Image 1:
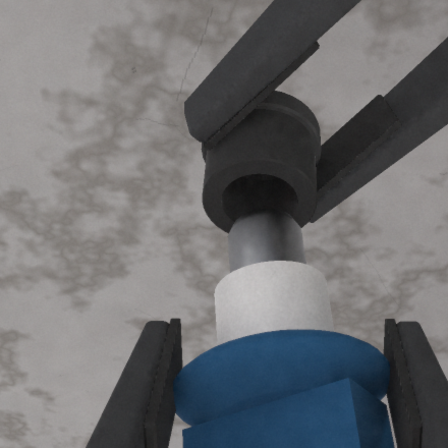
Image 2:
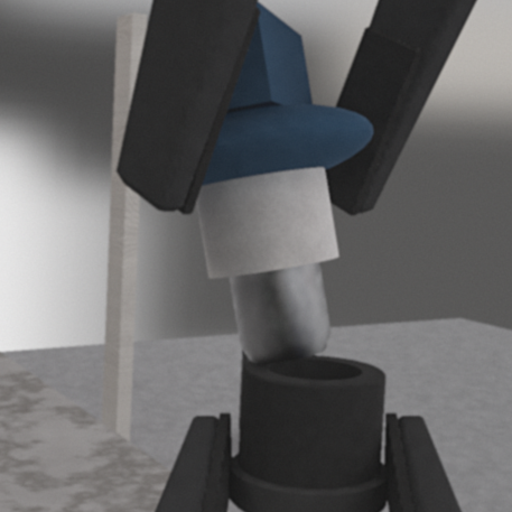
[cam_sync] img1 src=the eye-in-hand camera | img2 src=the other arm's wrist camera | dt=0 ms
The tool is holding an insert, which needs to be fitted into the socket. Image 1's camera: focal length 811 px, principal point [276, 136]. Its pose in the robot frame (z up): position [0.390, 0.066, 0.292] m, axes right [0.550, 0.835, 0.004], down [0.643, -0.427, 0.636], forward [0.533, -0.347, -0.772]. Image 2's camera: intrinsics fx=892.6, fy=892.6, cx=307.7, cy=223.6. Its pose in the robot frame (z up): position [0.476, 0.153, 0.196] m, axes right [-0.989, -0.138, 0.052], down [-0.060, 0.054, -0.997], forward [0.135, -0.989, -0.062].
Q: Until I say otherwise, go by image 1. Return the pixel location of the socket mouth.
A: [259, 202]
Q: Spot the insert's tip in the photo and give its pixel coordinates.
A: [263, 225]
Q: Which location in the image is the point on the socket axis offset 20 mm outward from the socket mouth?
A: [257, 269]
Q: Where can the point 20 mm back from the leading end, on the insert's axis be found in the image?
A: [272, 303]
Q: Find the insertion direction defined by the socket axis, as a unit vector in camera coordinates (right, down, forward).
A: [0.01, -0.64, 0.77]
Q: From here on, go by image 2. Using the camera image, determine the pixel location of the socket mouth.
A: [314, 369]
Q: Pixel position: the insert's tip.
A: [288, 355]
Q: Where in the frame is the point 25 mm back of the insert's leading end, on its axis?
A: [266, 222]
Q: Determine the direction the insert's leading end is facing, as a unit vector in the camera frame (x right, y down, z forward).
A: [0.16, 0.99, 0.01]
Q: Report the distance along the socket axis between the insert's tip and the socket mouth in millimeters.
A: 1.7 mm
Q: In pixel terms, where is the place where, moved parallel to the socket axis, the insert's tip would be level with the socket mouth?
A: [287, 363]
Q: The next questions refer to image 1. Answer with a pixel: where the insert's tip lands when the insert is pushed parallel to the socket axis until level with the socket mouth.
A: [263, 220]
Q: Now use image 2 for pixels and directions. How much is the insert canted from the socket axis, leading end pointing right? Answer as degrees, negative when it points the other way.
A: 12.4
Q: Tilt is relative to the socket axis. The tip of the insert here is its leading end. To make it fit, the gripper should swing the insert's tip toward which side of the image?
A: Left
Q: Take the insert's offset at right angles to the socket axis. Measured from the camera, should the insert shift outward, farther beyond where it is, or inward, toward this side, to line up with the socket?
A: Inward
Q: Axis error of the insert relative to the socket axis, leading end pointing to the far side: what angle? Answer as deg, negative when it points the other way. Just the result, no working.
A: -2.6
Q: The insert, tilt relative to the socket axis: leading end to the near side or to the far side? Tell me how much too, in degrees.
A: 2.6° to the near side
